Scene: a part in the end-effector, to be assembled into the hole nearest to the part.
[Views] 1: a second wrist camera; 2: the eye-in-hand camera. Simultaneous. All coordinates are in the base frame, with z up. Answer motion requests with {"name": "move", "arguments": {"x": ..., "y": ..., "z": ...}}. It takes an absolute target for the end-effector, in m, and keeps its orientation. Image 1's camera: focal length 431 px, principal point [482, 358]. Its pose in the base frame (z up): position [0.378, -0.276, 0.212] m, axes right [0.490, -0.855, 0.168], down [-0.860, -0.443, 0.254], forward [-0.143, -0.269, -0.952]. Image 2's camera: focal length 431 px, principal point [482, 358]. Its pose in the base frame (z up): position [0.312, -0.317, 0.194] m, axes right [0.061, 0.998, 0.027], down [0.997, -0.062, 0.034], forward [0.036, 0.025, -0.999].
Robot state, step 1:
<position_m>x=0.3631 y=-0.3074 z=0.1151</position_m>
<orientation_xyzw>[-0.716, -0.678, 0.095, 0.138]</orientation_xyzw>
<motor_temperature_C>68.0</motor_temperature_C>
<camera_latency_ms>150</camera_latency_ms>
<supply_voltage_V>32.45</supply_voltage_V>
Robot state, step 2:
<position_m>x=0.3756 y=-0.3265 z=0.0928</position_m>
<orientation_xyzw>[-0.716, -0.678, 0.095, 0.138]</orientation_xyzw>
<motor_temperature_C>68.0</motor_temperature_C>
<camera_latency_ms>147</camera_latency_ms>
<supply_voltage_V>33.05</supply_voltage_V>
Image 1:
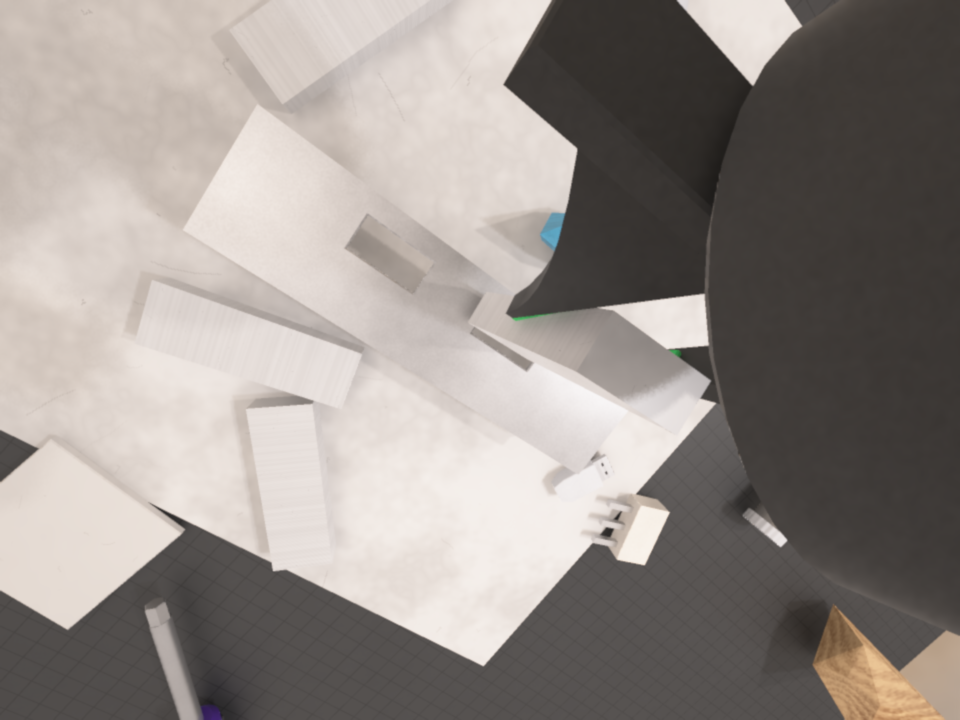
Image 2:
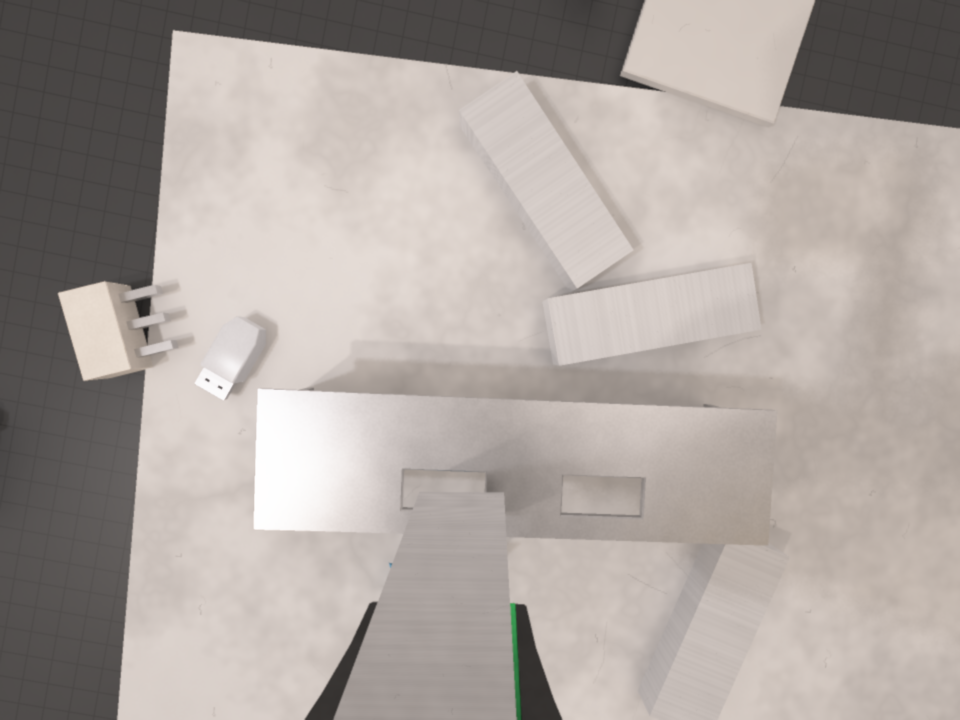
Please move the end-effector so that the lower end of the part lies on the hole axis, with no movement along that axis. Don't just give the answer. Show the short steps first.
Now at x=0.3756 y=-0.3265 z=0.0928
Move by x=-0.0043 y=-0.0064 z=0.0000
x: 0.3756 - 0.0043 = 0.3713
y: -0.3265 - 0.0064 = -0.3329
z: 0.0928 + 0.0000 = 0.0928
So: {"name": "move", "arguments": {"x": 0.3713, "y": -0.3329, "z": 0.0928}}

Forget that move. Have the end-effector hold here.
{"name": "move", "arguments": {"x": 0.3756, "y": -0.3265, "z": 0.0928}}

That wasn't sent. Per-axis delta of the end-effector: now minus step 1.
x=0.0125 y=-0.0191 z=-0.0223

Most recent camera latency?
147 ms
